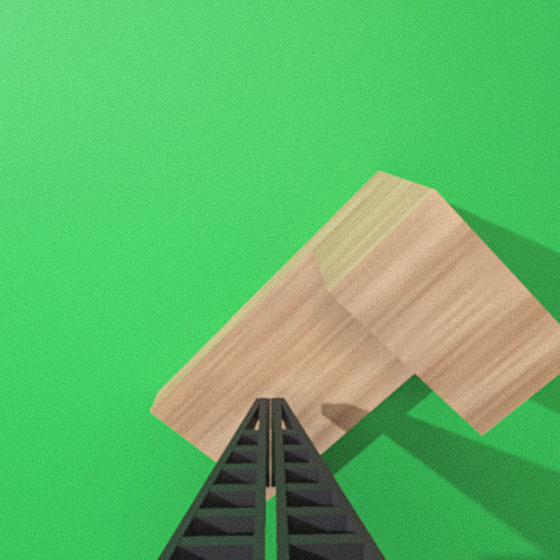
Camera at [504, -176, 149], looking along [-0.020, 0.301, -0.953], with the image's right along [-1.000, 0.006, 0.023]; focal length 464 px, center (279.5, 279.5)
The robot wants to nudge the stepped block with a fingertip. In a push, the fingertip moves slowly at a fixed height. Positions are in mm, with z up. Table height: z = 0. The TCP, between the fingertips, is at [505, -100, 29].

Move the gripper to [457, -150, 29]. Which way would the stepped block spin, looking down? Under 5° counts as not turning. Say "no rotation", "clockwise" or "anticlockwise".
clockwise

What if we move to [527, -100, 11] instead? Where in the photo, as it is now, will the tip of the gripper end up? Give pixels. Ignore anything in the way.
[203, 374]

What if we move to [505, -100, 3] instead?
[270, 362]
